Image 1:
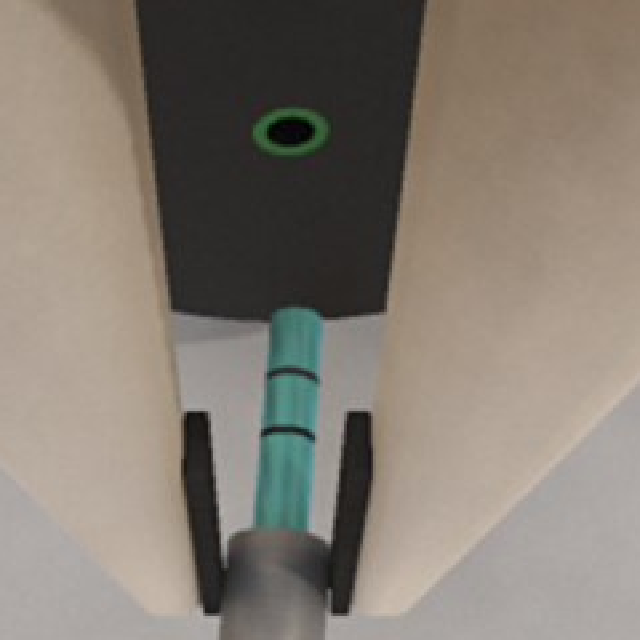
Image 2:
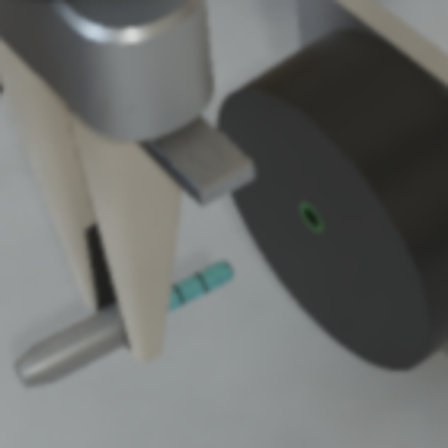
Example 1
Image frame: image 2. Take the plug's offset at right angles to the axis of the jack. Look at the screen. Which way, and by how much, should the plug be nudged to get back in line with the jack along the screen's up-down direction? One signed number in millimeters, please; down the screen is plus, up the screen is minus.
+0.9 mm
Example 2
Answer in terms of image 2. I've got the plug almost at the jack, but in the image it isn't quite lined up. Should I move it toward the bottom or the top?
bottom
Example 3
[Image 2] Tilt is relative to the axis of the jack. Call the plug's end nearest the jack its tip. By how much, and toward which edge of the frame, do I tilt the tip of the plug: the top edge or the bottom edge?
6° toward the top edge
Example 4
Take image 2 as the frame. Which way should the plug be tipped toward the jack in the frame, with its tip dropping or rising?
rising
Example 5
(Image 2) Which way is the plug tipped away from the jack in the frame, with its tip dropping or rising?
dropping
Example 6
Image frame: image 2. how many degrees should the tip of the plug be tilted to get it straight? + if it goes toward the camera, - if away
-4°
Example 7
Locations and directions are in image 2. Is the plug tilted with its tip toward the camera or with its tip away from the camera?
It's tilted 4° with its tip toward the camera.
